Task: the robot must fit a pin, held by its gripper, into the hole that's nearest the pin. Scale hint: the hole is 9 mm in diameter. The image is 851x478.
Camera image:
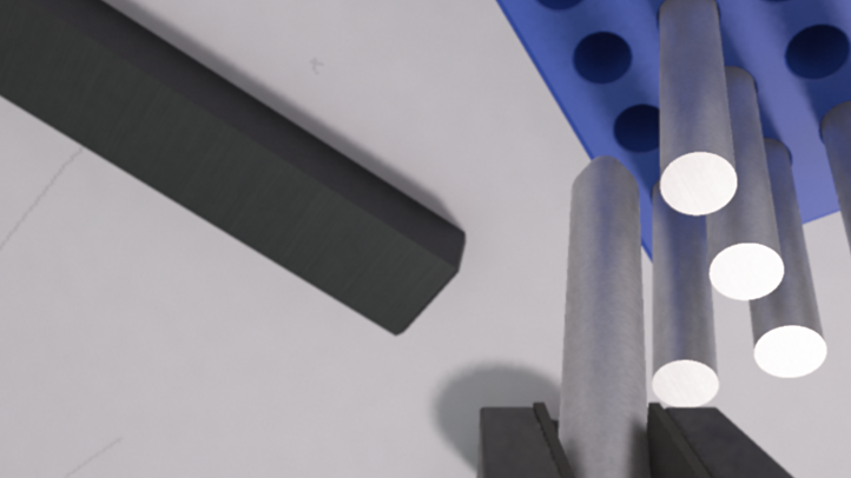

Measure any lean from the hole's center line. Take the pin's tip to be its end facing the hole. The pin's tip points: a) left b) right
a

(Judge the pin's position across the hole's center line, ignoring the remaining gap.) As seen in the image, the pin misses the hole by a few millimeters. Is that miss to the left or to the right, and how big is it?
To the right, 1.6 mm

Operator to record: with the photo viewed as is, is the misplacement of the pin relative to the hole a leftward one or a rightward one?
Rightward
